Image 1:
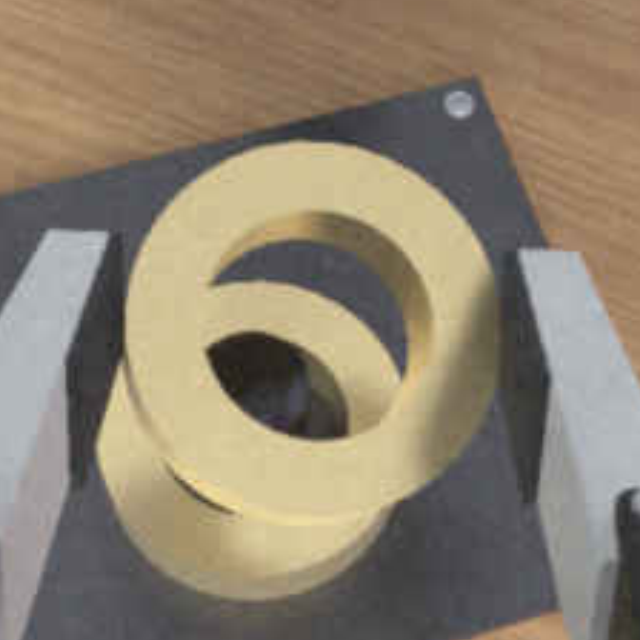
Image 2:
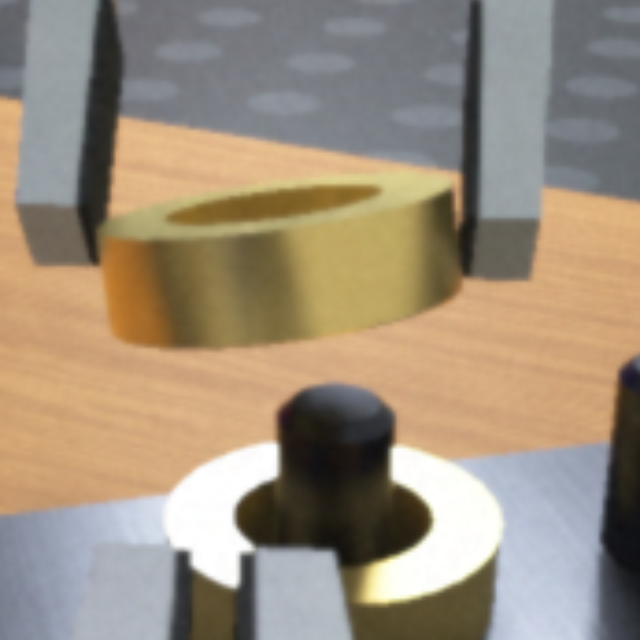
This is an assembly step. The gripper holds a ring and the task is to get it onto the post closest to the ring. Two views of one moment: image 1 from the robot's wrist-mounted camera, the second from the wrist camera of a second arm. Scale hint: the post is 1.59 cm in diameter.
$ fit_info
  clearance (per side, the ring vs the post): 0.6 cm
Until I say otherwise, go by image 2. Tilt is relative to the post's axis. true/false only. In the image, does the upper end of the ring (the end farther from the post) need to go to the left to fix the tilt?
false
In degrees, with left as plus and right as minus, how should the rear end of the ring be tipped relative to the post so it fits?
-8.1°
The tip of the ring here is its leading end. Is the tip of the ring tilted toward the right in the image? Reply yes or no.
yes
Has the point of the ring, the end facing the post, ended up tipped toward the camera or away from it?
Toward the camera
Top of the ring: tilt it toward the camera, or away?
Toward
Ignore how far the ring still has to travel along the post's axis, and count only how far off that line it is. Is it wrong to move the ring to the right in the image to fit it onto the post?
No
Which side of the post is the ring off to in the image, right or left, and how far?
Left, 7 mm
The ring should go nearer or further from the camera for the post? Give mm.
Nearer, 1 mm.
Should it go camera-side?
Yes.
